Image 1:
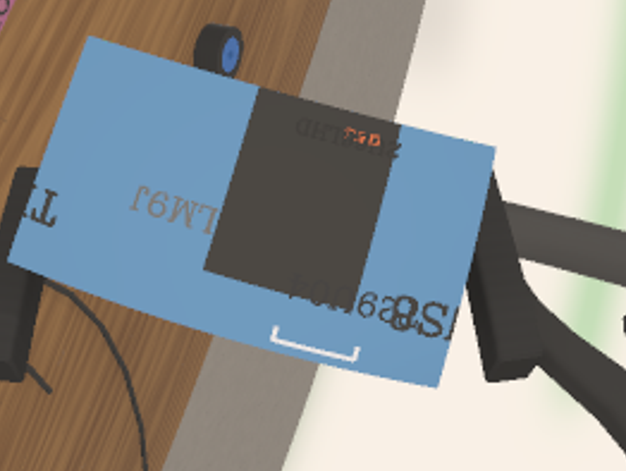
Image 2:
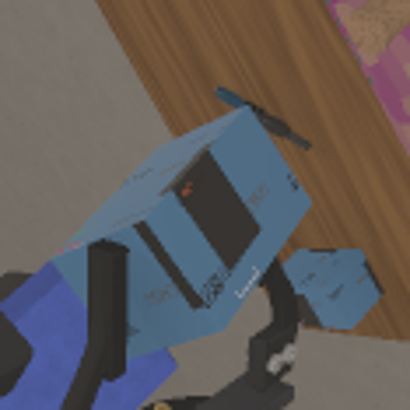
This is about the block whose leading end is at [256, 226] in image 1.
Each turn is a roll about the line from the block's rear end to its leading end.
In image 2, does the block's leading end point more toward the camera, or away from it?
toward

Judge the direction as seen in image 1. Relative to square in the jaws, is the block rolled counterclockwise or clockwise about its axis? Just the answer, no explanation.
clockwise
